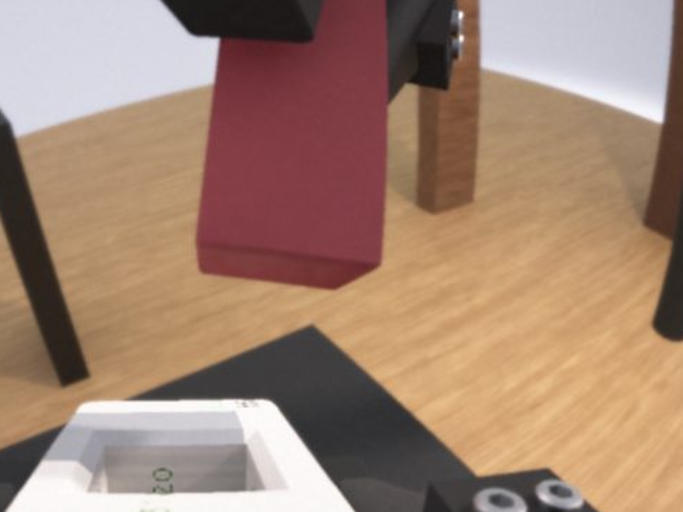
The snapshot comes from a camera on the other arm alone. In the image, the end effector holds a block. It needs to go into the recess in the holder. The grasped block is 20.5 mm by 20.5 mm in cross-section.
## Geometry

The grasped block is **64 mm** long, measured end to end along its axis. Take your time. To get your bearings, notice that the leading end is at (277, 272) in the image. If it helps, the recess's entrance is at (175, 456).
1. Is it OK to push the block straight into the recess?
Not yet. Swing the block's back end 7 deg left and 9 deg towards the camera, pivoting on its leading end. Roll it 4 deg counterclockwise, as seen from its back end. Move the block 12.9 mm left and 1.7 mm towards the camera. Then slide it straight in.

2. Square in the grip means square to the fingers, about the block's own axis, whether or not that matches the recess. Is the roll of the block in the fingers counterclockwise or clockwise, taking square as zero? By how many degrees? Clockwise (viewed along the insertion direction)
24 deg counterclockwise

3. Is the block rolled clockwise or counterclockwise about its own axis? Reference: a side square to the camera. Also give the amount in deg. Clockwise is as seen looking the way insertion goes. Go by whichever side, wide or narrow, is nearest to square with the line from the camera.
6 deg counterclockwise
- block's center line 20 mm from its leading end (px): (290, 125)
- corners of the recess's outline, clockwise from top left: (104, 433), (247, 431), (270, 484), (81, 487)
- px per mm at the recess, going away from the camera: 2.6
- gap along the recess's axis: 23.4 mm
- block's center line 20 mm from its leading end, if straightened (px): (274, 116)
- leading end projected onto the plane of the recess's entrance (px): (275, 452)
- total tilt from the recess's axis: 11 deg
